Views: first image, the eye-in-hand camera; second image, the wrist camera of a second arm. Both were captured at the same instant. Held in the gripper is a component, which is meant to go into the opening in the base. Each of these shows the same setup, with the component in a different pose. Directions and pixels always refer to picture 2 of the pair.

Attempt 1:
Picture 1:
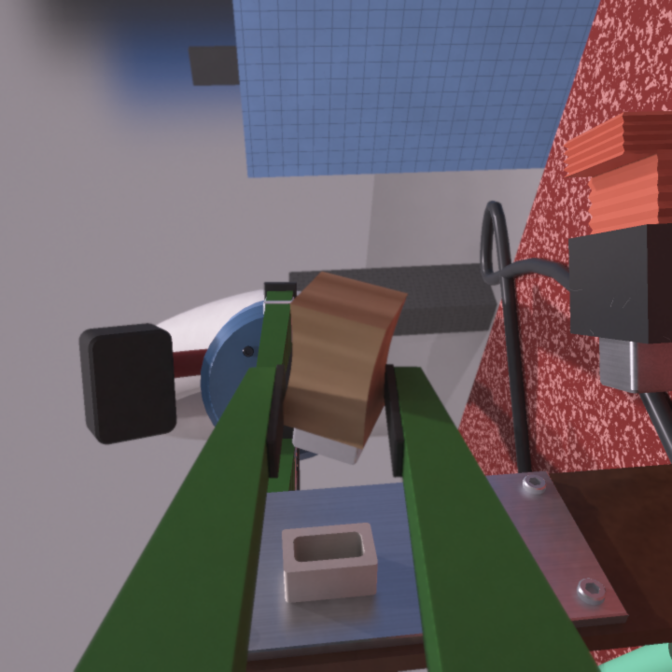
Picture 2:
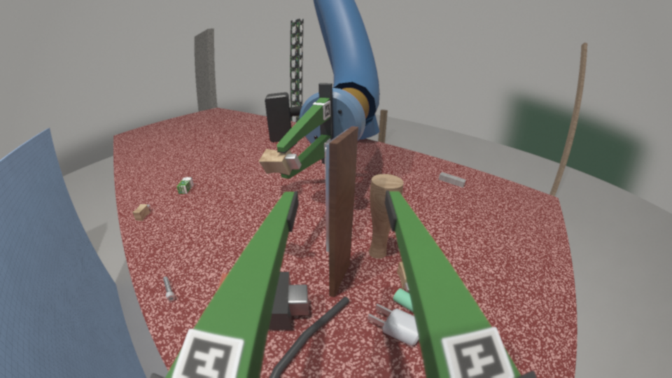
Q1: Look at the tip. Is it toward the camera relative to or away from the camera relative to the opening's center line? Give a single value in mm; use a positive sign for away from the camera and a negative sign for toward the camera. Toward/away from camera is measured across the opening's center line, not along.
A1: 0.0

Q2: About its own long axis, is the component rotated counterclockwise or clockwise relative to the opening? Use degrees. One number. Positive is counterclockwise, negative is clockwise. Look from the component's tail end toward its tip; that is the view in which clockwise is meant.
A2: -25

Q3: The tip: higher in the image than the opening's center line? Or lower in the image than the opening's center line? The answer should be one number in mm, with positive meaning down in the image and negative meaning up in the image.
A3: 0.0

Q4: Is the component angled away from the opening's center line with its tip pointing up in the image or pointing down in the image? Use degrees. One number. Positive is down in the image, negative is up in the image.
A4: -7

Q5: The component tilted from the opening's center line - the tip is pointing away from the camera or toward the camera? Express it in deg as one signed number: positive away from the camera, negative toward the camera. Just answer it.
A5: -3

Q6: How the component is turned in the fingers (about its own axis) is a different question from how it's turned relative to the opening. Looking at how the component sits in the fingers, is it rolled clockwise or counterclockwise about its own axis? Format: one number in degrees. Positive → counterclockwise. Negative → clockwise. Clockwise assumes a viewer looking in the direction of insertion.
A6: -19

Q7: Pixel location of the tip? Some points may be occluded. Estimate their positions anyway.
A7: (297,161)

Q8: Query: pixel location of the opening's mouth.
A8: (328,166)

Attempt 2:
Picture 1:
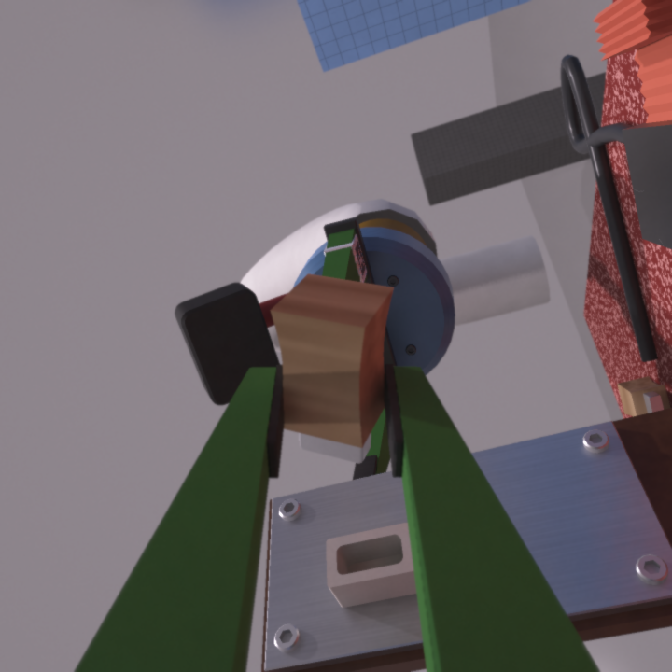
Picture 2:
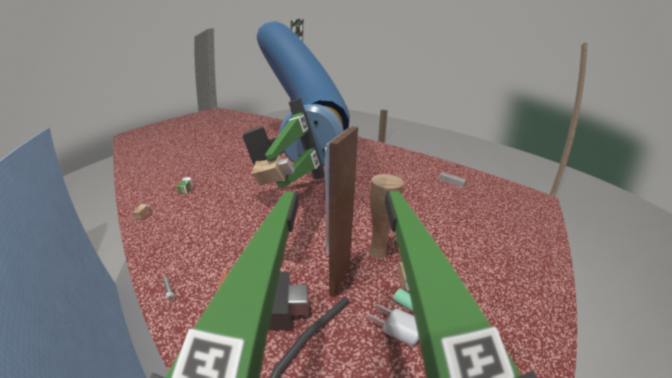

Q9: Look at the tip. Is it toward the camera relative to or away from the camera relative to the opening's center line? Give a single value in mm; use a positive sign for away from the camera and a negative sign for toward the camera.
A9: -3.3

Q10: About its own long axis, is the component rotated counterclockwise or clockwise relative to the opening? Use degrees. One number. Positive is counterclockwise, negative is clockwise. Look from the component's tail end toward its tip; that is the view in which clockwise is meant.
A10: -22

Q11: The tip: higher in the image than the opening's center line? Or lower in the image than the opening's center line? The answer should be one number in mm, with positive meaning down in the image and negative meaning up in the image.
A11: 4.2

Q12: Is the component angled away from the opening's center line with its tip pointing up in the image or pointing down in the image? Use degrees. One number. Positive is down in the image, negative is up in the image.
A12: -21

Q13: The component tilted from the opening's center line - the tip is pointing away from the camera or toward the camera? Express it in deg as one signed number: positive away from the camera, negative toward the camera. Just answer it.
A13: 2

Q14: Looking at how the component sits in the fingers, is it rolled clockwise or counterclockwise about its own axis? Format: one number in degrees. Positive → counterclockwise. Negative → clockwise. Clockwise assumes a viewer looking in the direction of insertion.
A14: -21

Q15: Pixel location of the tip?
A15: (290,165)

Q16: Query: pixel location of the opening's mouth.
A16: (328,166)
